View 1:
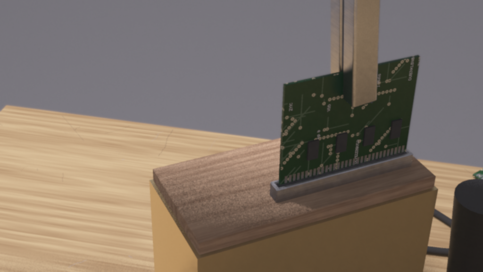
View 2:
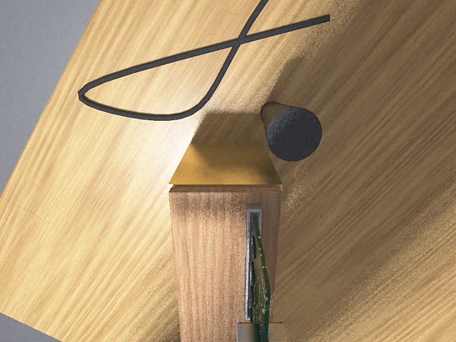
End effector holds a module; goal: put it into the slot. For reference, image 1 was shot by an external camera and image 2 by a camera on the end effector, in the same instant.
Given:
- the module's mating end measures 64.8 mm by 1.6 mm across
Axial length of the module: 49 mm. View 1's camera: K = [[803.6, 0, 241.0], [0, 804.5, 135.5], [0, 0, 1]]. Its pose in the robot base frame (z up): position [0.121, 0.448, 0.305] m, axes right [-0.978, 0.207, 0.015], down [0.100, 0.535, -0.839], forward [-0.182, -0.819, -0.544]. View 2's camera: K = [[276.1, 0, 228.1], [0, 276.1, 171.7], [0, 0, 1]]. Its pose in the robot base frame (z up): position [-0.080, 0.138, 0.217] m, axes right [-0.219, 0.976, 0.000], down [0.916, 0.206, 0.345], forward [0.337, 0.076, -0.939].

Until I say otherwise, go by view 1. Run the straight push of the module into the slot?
Yes. It's lined up and straight, so slide it straight in.
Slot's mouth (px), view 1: [343, 167]
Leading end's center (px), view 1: [344, 167]
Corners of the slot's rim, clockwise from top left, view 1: [275, 182], [404, 149], [407, 152], [278, 186]
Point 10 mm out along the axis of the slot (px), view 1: [345, 148]
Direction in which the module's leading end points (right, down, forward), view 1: [-0.01, 0.84, 0.54]
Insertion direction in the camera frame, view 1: [-0.02, 0.84, 0.54]
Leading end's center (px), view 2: [252, 269]
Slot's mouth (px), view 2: [252, 269]
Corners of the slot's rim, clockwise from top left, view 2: [251, 213], [257, 213], [253, 317], [248, 317]
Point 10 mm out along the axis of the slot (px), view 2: [254, 283]
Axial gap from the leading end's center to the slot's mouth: 0.2 mm
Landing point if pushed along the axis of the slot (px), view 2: [252, 269]
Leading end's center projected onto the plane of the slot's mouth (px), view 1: [344, 167]
